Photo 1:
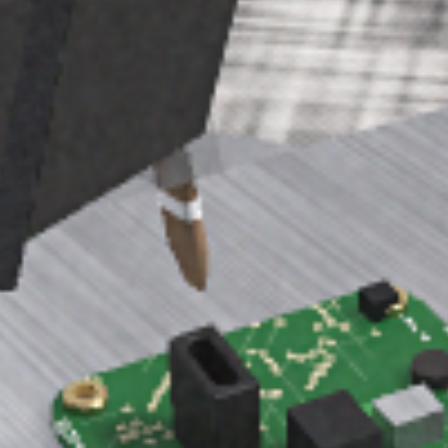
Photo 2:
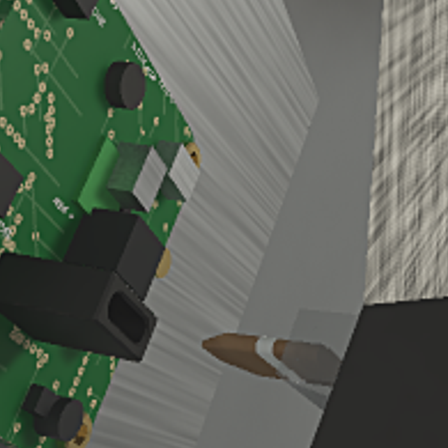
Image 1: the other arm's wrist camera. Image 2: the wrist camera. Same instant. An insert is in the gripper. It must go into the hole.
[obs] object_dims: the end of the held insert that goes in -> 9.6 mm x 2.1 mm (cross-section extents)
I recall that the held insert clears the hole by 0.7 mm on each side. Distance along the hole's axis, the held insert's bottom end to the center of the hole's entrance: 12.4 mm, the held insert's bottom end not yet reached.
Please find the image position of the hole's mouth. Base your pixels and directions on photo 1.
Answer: [212, 360]
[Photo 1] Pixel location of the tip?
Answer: [195, 285]
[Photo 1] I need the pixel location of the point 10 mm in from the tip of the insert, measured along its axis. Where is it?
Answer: [180, 209]
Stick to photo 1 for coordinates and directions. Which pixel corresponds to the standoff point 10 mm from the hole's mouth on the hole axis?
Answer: [209, 296]
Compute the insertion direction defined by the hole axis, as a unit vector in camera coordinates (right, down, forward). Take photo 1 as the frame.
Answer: [0.01, 0.76, 0.66]
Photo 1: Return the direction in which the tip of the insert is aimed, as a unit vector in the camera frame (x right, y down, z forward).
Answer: [0.16, 0.87, 0.46]
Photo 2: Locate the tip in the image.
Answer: [213, 350]
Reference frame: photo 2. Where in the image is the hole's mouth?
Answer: [129, 319]
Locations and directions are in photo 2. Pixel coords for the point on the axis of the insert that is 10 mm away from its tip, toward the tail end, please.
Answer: [278, 359]
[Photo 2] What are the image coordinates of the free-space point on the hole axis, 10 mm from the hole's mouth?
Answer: [200, 333]
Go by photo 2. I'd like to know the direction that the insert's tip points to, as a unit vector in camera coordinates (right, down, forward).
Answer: [-0.86, -0.07, 0.50]
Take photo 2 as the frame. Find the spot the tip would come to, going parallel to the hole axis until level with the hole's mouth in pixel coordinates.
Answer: [124, 332]
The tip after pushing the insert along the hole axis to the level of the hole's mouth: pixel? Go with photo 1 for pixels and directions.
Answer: [200, 363]
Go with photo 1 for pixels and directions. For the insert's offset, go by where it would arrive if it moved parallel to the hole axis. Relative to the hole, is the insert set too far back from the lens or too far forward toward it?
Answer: Too far forward toward the lens, 1 mm.
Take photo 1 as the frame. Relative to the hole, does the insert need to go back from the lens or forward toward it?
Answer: Back from the lens, 1 mm.
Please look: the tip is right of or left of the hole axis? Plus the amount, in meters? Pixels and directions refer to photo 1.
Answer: 0.002 m left
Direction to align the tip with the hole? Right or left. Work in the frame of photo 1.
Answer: Right
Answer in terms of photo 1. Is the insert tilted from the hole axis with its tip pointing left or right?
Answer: Right
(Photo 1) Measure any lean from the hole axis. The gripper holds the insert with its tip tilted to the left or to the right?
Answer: The tip is tilted to the right.
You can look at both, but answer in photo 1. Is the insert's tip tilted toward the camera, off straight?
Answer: Yes.
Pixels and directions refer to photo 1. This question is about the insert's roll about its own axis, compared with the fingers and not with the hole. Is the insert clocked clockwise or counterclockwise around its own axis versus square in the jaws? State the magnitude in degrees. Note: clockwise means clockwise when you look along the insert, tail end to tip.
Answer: 0.3° counterclockwise
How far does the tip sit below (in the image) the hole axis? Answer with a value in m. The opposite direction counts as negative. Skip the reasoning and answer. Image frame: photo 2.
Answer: +0.002
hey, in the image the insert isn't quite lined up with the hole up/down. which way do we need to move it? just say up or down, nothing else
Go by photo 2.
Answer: up
